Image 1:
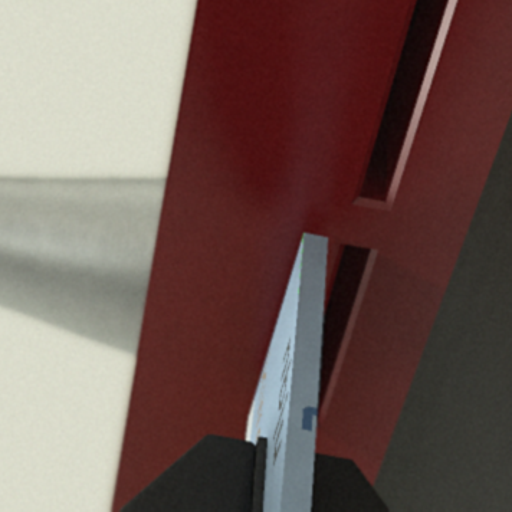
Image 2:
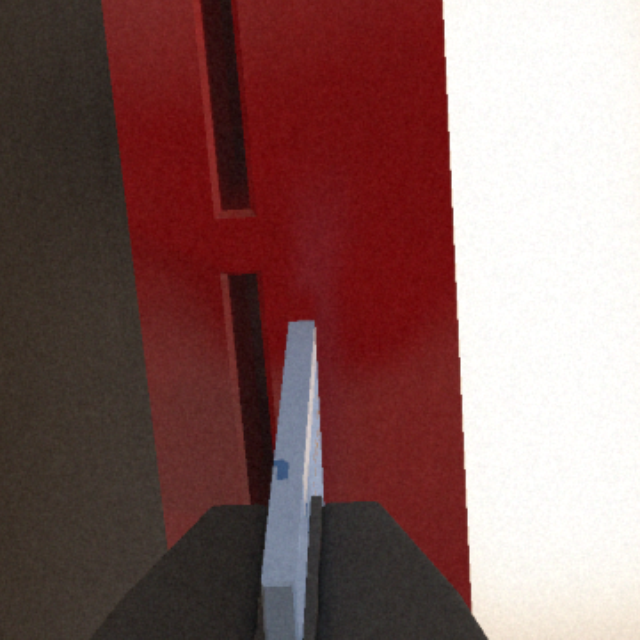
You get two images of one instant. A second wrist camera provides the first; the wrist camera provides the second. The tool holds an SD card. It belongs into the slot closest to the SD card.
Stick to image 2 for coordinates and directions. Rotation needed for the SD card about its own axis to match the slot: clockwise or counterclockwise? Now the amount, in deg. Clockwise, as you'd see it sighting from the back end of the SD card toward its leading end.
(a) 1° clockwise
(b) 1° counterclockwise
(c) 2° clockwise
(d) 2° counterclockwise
d

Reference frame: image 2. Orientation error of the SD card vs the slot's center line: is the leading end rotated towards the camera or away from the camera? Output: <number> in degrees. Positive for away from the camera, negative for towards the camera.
-3

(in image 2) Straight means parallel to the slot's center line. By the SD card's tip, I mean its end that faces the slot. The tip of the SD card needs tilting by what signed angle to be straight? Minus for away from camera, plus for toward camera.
-3°

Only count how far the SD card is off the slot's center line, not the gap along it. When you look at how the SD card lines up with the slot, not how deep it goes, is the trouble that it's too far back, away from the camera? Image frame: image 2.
Yes
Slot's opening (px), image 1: [330, 341]
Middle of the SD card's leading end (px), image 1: [286, 331]
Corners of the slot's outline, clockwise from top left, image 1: [344, 248], [371, 252], [317, 423], [294, 419]
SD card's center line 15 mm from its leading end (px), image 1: [273, 463]
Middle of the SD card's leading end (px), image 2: [308, 445]
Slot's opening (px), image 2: [254, 407]
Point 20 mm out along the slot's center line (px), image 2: [231, 549]
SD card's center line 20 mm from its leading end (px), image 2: [297, 608]
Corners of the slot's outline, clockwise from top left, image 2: [226, 277], [256, 275], [279, 529], [252, 531]
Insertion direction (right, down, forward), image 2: [-0.02, -0.30, 0.95]
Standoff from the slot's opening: 2.2 mm
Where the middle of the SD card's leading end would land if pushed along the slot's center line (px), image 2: [309, 432]
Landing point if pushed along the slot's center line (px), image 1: [288, 313]

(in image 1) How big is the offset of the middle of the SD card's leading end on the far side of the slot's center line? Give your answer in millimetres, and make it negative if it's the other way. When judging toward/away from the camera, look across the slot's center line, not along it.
-3.3

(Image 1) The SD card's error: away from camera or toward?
Toward the camera.

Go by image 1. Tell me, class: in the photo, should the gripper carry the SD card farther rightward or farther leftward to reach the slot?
It should carry it farther rightward.

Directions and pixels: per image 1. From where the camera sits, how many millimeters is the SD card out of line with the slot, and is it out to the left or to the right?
4.2 mm, to the left
